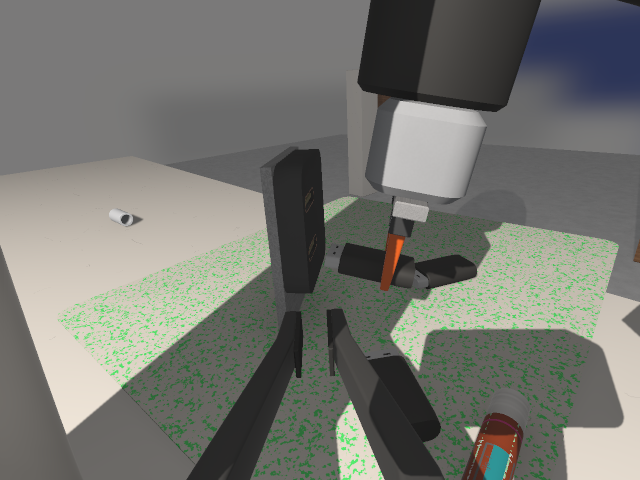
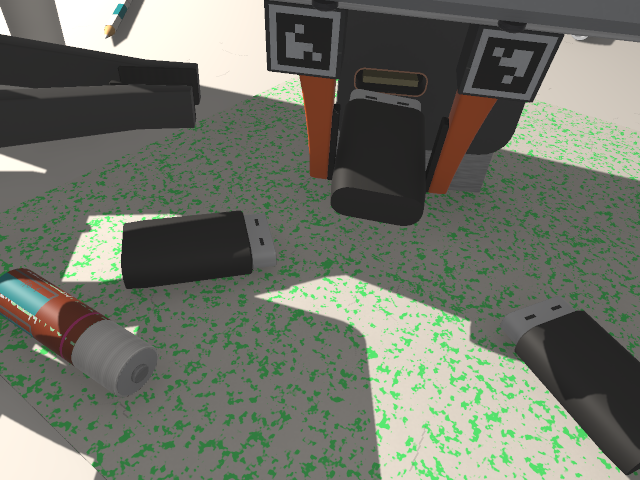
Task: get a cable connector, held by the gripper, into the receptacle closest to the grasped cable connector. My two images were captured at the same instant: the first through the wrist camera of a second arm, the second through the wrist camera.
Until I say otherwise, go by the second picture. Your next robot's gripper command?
Tilt the cable connector's tail end 6° right and 10° towards the camera, pivoting on its tip. Roll it 4° counterclockwise, as seen from its tail end. Move the cable connector 2 mm right and 3 mm towards the camera. Then push it straight in.
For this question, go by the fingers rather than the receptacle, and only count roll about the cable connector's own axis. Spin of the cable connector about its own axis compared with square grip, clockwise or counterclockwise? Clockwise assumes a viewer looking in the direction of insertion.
Clockwise
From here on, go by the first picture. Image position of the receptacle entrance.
(312, 247)
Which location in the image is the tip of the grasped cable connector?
(328, 254)
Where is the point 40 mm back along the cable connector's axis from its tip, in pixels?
(399, 269)
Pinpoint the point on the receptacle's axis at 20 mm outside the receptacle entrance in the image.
(348, 247)
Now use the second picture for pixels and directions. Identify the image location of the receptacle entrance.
(390, 82)
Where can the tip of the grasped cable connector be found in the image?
(385, 102)
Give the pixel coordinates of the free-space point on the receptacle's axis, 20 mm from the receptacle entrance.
(393, 108)
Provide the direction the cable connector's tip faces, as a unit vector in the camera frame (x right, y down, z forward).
[0.13, -0.78, 0.61]
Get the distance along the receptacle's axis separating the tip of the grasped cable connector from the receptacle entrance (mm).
9 mm
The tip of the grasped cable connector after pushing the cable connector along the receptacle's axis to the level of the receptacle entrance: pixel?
(384, 91)
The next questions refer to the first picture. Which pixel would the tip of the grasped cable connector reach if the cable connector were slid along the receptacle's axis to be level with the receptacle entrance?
(312, 254)
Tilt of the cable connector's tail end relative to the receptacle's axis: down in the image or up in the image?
Down
